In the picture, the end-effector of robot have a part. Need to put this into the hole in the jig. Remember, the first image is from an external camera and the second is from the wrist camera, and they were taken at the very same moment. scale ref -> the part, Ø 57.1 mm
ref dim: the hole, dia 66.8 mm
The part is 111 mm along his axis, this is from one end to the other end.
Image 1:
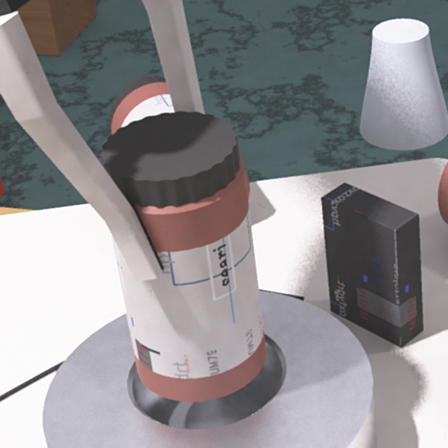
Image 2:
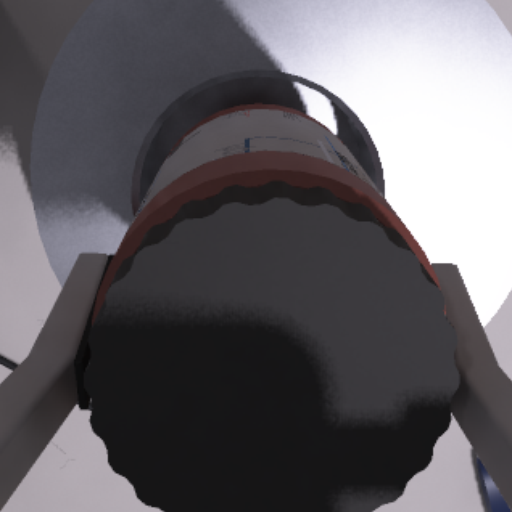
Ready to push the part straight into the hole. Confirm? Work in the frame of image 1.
Yes. It's lined up and straight, so push it straight in.
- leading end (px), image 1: (202, 360)
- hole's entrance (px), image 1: (206, 373)
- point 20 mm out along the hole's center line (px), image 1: (201, 337)
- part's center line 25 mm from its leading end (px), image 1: (195, 315)
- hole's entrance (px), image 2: (260, 197)
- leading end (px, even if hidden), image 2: (260, 207)
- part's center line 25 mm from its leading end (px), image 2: (262, 230)
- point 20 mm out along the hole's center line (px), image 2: (261, 214)
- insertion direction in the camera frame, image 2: [-0.09, -0.22, 0.97]
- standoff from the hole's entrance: 6.8 mm
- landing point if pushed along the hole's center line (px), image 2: (259, 202)
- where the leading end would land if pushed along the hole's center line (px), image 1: (204, 372)
